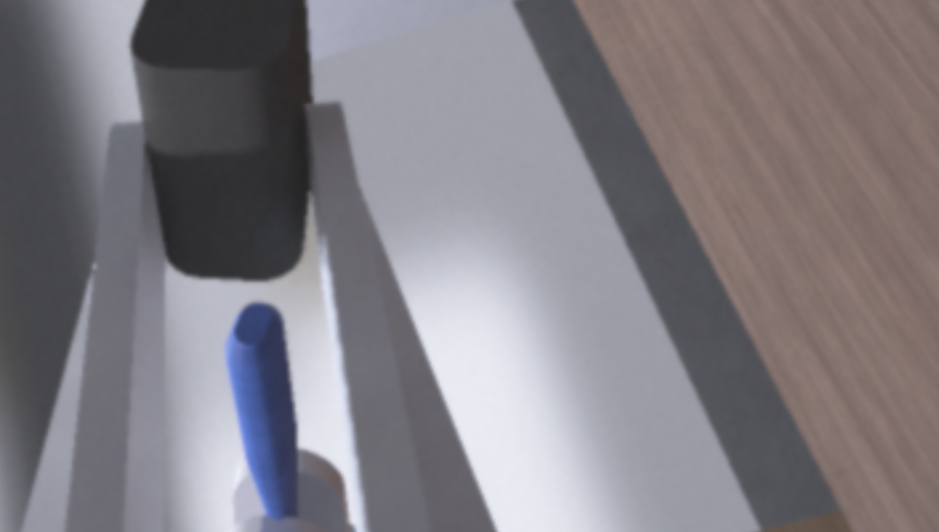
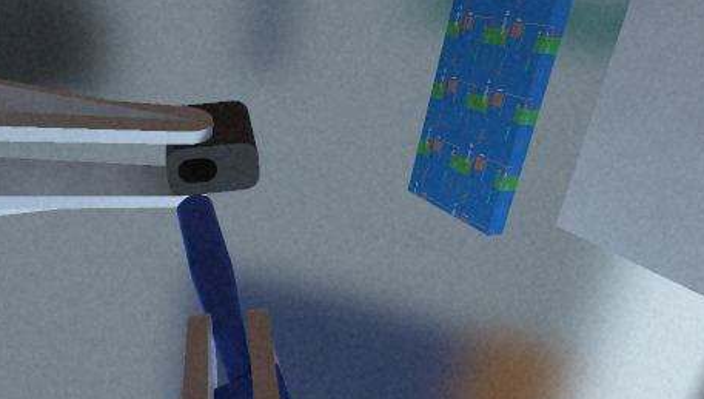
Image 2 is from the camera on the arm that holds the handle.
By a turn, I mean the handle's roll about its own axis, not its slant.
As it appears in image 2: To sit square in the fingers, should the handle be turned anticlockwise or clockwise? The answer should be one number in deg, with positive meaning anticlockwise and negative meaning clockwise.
-14.3

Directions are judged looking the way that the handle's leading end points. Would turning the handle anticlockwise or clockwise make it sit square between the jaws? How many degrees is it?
Clockwise, 14.3°
